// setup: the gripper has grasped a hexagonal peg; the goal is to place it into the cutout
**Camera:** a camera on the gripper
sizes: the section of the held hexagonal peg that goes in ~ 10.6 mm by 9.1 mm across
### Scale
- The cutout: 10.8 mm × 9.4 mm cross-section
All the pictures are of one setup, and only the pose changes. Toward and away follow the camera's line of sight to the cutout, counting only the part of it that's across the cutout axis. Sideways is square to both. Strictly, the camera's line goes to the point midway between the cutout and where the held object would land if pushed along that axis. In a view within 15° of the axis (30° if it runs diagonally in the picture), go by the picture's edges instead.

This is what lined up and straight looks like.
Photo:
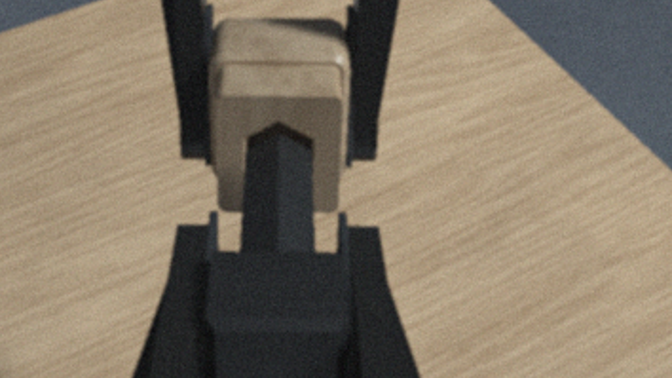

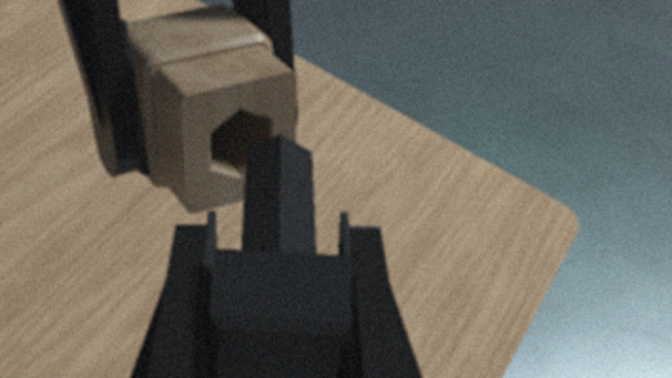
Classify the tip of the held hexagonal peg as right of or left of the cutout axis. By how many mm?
Right, 1.5 mm
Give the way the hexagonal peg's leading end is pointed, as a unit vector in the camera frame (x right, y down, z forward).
[0.02, -0.55, 0.84]

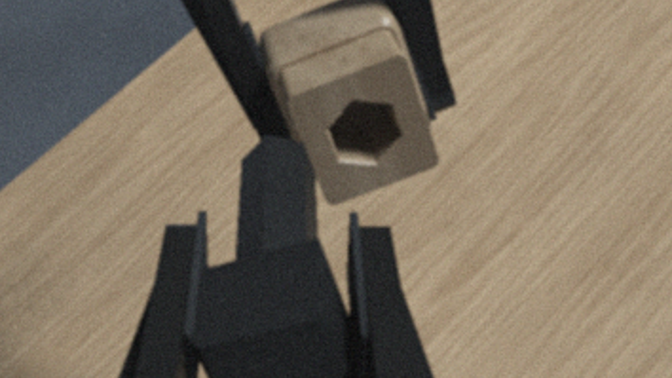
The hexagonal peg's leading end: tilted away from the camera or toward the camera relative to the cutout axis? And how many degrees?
0 degrees
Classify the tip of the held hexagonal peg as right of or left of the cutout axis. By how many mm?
Left, 13.1 mm
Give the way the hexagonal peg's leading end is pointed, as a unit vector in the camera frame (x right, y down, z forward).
[0.02, -0.55, 0.84]

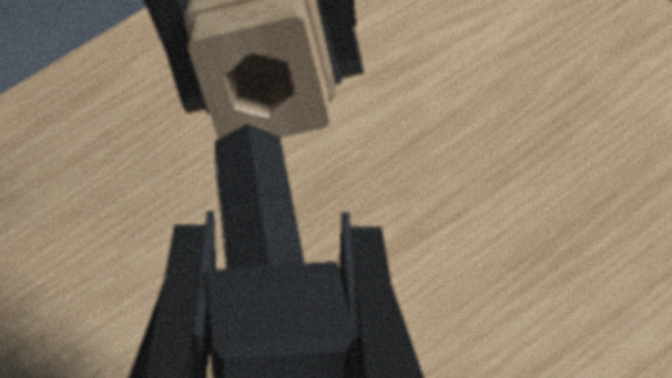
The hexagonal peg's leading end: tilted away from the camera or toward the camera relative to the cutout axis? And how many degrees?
Toward, 6 degrees
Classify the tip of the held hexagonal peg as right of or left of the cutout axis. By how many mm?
Left, 1.4 mm
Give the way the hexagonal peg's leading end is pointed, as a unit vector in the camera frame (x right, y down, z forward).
[-0.10, -0.63, 0.77]

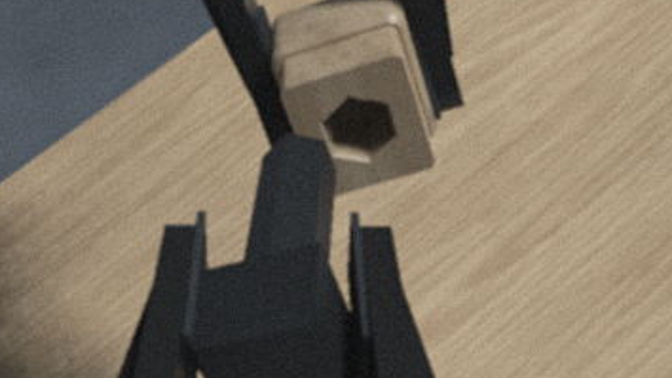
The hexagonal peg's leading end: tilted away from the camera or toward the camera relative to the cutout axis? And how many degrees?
Toward, 1 degree
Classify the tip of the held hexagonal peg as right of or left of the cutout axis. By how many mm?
Left, 8.7 mm
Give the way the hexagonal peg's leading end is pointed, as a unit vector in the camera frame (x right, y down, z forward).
[0.10, -0.57, 0.82]

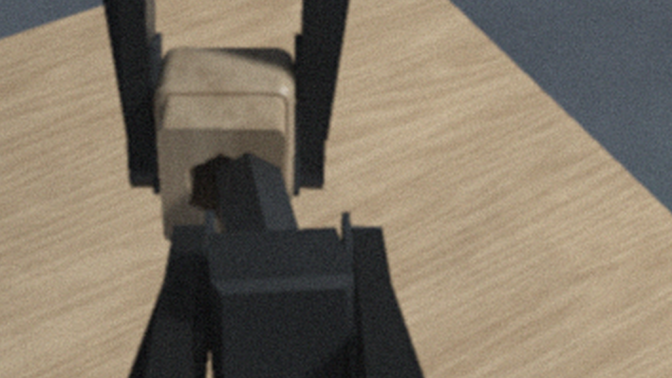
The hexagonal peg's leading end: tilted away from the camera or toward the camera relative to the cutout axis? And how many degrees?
Away, 10 degrees
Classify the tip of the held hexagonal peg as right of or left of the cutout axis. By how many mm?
Right, 3.7 mm
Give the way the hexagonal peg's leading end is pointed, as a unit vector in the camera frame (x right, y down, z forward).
[-0.09, -0.40, 0.91]

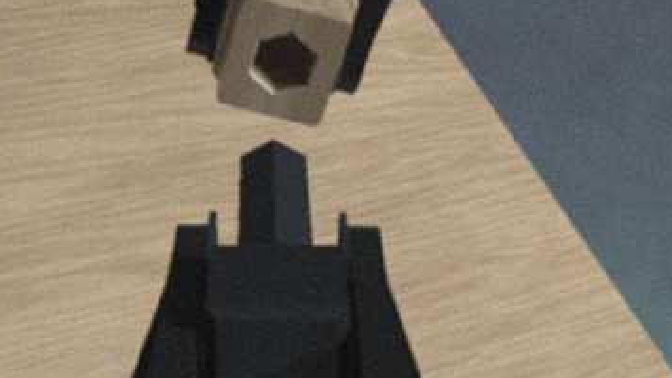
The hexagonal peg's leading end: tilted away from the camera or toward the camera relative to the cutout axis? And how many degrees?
Away, 3 degrees
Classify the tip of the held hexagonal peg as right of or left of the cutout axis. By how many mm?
Left, 1.3 mm
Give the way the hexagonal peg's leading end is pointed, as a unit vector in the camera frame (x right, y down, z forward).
[0.00, -0.50, 0.86]
